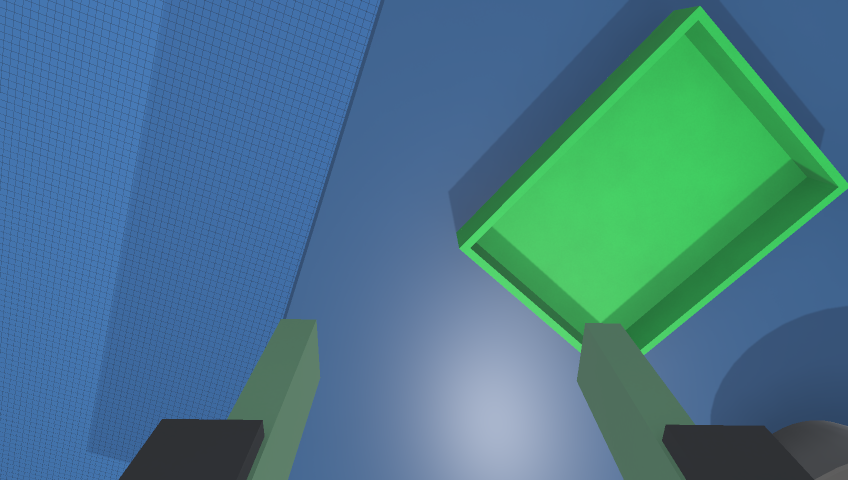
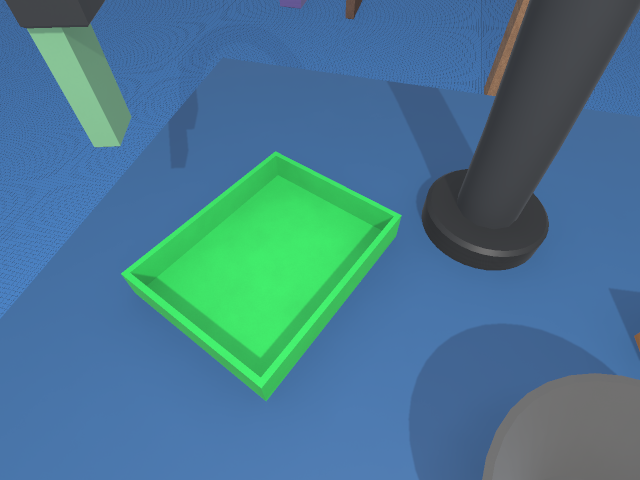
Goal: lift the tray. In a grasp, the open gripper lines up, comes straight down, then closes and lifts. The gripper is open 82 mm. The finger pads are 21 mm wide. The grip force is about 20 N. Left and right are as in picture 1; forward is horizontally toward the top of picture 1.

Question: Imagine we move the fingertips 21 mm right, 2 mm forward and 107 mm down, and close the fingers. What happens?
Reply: It's held firmly, and lifts cleanly.

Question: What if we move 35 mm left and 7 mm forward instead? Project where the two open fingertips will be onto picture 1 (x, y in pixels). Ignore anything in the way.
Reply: (202, 327) and (468, 331)

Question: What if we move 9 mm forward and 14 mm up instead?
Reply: (307, 348) and (597, 352)
